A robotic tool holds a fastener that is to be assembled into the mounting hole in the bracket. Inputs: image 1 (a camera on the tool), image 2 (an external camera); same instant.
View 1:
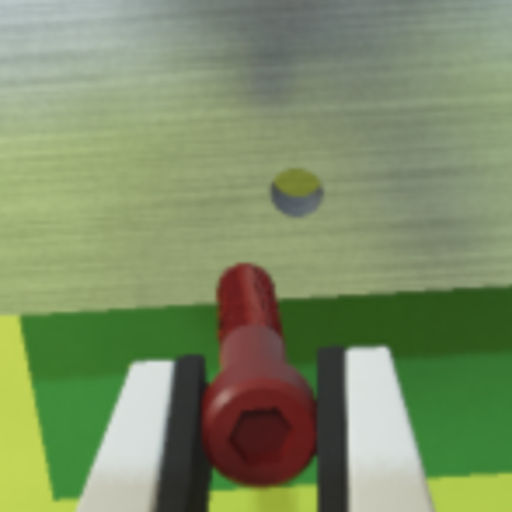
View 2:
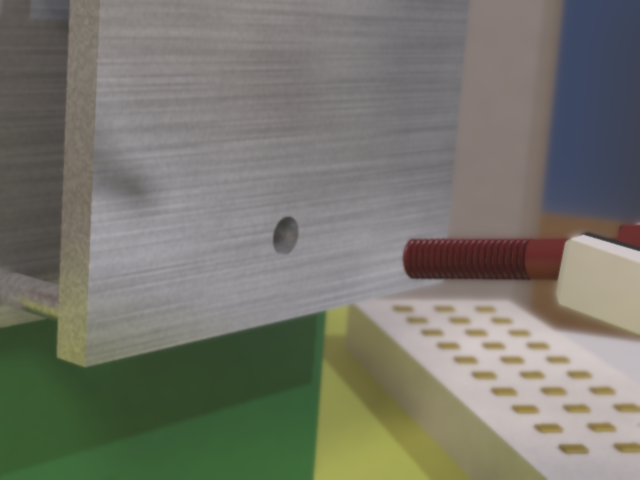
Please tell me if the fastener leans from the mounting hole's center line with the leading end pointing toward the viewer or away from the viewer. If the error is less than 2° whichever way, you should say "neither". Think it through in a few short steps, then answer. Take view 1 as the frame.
If it were straight, the fastener would be seen about 28° from end-on
It's seen about 18° from end-on
Its back end leans 28 - 18 = 10° toward the viewer, so its leading end points away from the viewer
=> away
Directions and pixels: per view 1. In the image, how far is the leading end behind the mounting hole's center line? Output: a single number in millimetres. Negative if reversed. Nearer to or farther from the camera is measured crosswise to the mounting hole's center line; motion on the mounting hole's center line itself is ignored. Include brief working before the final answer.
View 1: leading end at [245, 290], mounting hole at [296, 192]
View 2: leading end at [412, 258], mounting hole at [285, 235]
Let g be the gap along the axis, d the offset away from view 1's camera, and s the offset to the right in view 1
s ≈ -4.7 mm
In view 1 it looks 9.9 mm out along the axis: 0.41 g + 0.91 d + 0.03 s = 9.9
In view 2 it looks 18.2 mm out along the axis: 0.78 g + 0.06 d + 0.62 s = 18.2
Solving: g = 27.2 mm, d = -1.2 mm
=> -1.2
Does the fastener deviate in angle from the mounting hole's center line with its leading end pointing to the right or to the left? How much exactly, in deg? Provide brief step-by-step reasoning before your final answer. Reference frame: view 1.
Leading end at [245, 290]
30 mm back along its center line: [258, 403]
If it were straight, that would be at [227, 462]
The difference has a component of 26.7 px to the right
At about 12.23 px/mm, that's 26.7 / 12.23 = 2.2 mm
Its back end leans asin(2.2 / 30) = 4° that way, so its leading end points to the left
=> left, 4°
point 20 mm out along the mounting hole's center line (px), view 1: [293, 272]
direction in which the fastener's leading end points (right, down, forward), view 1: [-0.11, -0.30, 0.95]
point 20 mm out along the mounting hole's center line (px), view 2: [388, 259]
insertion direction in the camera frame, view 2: [-0.78, -0.18, 0.60]
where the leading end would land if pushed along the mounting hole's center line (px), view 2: [268, 226]
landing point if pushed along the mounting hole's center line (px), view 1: [257, 179]
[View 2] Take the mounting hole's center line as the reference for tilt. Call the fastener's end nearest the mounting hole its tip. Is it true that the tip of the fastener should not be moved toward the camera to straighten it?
Yes
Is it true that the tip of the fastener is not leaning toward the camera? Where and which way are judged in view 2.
No
